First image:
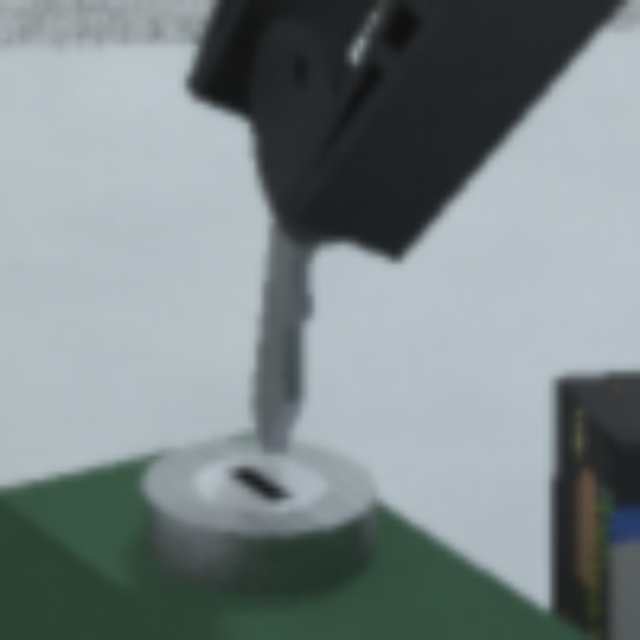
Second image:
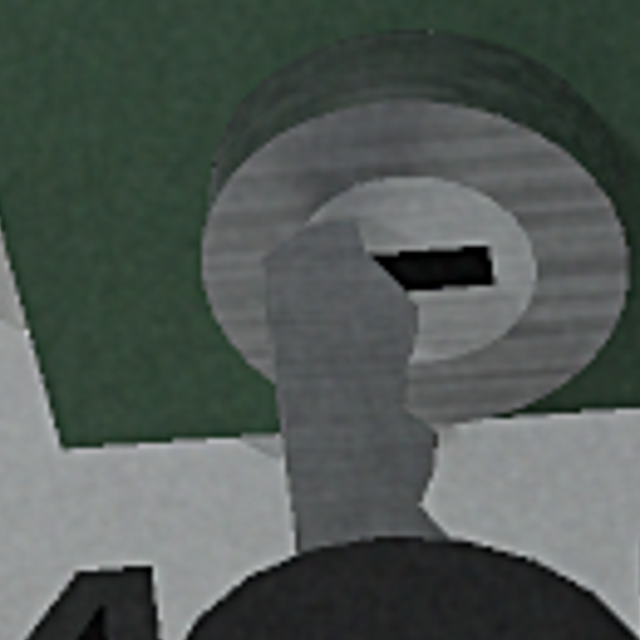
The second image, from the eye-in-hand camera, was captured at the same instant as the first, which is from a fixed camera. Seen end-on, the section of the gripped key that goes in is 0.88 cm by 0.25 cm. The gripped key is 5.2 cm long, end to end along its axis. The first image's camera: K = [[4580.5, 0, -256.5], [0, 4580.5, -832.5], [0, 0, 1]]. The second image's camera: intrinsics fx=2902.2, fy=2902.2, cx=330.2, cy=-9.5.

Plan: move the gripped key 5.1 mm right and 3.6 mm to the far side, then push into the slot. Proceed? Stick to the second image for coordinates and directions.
Not yet. Swing the gripped key's tail end 9° left and 3° to the far side, pivoting on its tip. Roll it 10° counterclockwise, as seen from its tail end. Then make that move, and slide it straight in.

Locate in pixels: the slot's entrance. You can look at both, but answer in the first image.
[260, 484]

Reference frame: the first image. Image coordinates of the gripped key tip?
[273, 448]

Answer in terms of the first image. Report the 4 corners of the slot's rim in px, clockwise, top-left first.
[225, 472], [249, 466], [295, 497], [271, 503]

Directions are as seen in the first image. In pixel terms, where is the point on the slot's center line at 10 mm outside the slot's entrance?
[260, 399]

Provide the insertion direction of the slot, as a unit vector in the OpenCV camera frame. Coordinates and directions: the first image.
[0.02, 0.99, 0.13]

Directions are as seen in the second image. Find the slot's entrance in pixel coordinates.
[414, 270]

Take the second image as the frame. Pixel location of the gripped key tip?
[332, 239]

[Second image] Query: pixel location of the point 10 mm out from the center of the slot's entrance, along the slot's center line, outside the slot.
[408, 383]

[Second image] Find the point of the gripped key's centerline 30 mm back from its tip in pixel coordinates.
[392, 600]

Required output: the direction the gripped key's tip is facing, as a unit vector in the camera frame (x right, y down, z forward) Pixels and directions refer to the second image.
[-0.10, -0.55, 0.83]

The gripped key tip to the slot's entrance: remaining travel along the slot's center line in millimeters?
1.8 mm

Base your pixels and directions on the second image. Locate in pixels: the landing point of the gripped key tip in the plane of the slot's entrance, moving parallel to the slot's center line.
[333, 220]

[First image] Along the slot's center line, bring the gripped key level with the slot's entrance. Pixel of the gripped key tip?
[273, 463]

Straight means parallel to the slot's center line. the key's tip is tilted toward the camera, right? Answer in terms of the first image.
no

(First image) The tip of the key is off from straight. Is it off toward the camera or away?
away
